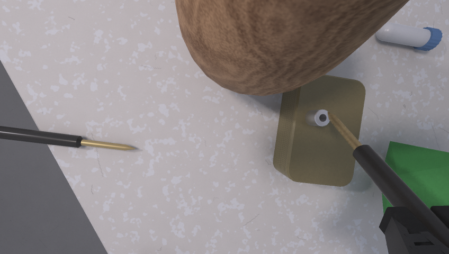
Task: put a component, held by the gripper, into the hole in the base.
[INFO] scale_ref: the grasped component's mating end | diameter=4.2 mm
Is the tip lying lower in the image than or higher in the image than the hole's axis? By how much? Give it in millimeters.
Higher, 3 mm
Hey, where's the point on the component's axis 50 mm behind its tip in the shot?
(380, 172)
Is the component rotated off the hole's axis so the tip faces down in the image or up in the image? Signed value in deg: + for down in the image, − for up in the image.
-30
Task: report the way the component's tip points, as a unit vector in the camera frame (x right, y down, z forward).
[-0.03, -0.54, 0.84]
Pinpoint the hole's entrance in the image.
(322, 117)
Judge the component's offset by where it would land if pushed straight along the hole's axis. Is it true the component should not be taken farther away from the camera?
Yes
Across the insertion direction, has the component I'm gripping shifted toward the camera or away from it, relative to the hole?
It has shifted away from the camera.
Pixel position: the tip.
(327, 112)
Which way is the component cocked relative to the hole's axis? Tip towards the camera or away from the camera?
Away
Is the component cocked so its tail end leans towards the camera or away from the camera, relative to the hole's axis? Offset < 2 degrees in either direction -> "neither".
Towards
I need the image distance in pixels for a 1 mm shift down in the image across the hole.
1.7
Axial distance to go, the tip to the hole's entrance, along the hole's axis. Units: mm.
2 mm
